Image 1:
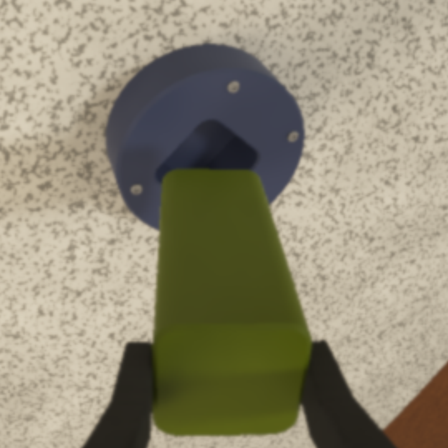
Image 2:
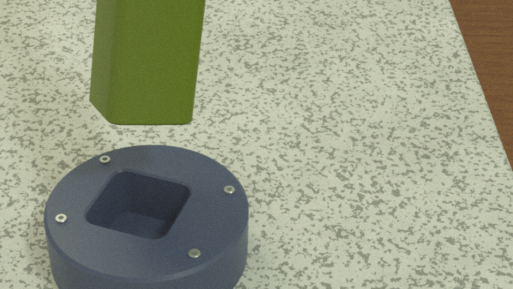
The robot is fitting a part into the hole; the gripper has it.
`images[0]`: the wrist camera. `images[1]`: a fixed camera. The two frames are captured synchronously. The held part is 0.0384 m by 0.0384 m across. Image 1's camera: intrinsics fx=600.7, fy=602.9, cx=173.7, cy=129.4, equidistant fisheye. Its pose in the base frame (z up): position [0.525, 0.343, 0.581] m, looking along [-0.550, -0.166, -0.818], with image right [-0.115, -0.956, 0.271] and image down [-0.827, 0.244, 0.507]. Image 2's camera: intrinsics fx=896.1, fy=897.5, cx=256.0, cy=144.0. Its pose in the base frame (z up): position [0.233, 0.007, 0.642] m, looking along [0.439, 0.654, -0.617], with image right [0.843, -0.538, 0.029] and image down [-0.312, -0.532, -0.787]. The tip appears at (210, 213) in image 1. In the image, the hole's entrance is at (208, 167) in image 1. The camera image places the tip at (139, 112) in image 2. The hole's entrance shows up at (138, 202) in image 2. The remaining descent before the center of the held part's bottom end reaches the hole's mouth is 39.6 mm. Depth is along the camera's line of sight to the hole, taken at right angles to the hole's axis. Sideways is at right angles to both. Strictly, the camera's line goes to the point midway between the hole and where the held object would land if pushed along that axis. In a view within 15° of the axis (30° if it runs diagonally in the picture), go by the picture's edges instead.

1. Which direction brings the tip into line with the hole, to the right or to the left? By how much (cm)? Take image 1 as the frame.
right, 0.86 cm

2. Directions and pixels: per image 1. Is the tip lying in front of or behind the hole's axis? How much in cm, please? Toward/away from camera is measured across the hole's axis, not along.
in front, 1.16 cm

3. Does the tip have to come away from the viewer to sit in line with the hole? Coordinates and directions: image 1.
yes

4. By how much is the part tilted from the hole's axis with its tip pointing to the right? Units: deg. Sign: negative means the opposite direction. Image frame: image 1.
8.4

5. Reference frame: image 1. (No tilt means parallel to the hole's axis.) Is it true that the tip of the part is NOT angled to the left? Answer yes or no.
yes

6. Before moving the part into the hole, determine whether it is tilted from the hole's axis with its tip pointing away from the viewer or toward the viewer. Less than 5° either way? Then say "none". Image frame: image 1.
away

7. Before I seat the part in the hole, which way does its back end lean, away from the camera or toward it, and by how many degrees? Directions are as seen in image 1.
Toward the camera, by 19.5 degrees.

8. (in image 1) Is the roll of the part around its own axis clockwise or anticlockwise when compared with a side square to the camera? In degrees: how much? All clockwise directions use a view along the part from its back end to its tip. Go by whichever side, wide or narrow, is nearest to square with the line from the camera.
clockwise, 8.1°
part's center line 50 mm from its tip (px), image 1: (218, 281)
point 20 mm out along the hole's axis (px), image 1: (223, 193)
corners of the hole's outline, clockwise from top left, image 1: (209, 115), (263, 157), (207, 213), (150, 177)
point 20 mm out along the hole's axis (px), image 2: (136, 168)
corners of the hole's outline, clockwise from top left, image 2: (118, 167), (194, 185), (161, 240), (80, 219)
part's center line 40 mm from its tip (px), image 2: (148, 22)
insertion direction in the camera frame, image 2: [-0.03, 0.79, 0.62]
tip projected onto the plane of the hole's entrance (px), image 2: (144, 181)
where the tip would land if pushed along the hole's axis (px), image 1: (182, 158)

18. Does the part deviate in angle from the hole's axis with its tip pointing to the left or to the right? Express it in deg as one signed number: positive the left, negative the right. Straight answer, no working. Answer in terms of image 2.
8.7

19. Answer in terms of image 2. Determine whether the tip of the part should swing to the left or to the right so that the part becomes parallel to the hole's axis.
right
